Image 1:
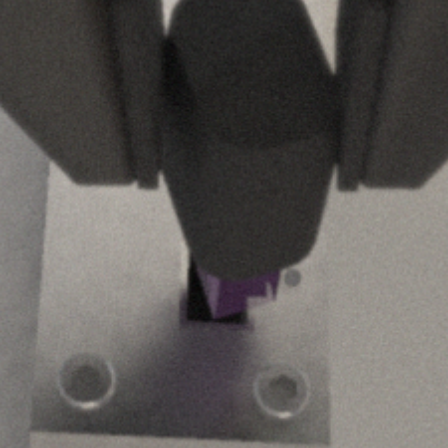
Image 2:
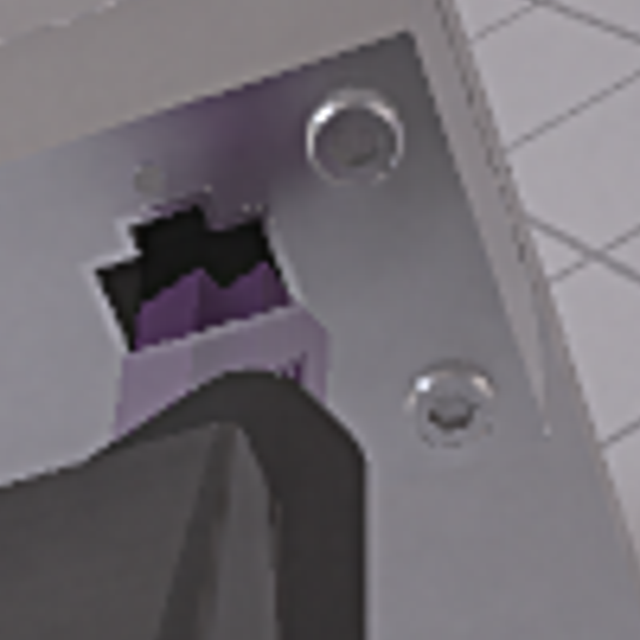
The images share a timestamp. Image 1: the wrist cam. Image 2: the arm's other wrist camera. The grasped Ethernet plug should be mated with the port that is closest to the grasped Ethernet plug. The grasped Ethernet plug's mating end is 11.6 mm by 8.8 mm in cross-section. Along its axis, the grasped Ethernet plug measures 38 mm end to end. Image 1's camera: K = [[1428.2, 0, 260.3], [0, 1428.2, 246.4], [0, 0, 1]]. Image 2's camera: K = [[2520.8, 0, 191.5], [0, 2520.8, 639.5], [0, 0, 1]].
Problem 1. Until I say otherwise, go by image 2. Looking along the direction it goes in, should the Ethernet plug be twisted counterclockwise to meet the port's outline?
No.
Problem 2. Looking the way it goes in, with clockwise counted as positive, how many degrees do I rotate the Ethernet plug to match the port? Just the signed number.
+18.7
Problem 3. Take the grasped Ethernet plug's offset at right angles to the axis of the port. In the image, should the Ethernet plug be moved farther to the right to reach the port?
No
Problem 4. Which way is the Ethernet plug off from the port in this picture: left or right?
right
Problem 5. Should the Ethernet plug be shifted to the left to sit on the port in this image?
Yes
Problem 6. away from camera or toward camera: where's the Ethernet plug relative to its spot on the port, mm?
toward camera, 1.2 mm
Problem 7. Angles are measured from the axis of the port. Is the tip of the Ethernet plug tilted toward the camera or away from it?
toward
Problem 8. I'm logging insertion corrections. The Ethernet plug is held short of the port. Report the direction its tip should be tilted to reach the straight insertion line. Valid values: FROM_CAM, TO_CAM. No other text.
FROM_CAM
